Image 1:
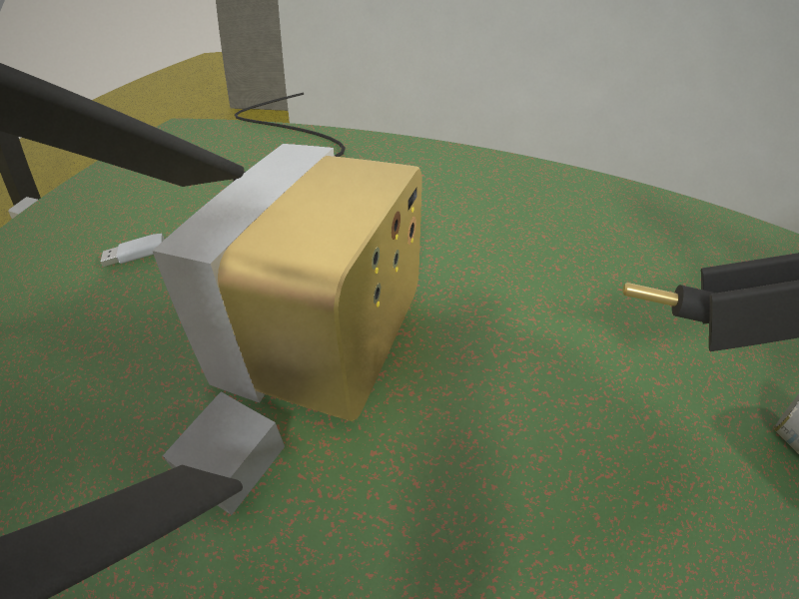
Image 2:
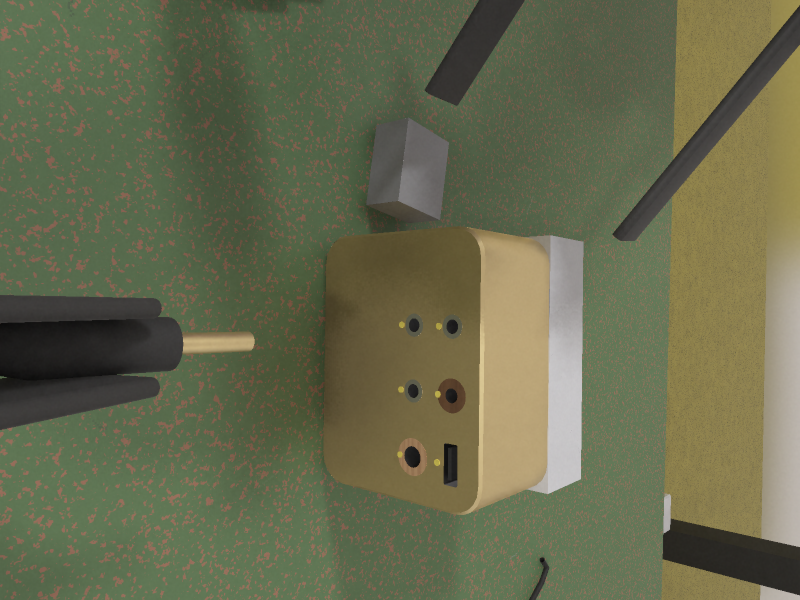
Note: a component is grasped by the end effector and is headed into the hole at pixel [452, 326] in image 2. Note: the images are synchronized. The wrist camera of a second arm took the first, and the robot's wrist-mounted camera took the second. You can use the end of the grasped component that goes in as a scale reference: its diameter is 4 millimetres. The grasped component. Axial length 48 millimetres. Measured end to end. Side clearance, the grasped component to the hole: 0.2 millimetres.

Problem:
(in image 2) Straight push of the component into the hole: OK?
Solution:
No. Move the component 2 mm up in the image and 6 mm farther from the camera. Then guide it straight in.
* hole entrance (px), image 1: (375, 258)
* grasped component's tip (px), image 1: (624, 288)
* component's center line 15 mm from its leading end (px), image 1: (668, 298)
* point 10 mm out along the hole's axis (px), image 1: (405, 264)
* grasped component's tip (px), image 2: (250, 341)
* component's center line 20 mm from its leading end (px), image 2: (158, 344)
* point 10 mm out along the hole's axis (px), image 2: (431, 327)
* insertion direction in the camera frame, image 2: [0.65, 0.02, 0.76]
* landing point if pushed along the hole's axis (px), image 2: (470, 332)
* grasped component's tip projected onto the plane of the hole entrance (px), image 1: (376, 238)
